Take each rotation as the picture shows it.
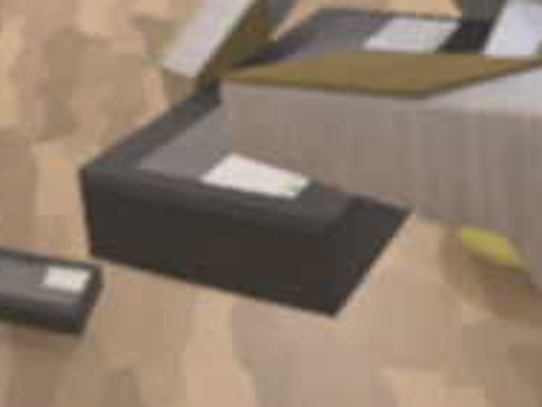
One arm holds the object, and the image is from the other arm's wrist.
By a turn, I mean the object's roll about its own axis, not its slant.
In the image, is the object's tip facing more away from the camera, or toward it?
Toward
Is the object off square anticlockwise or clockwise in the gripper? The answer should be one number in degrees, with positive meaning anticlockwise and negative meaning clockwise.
12
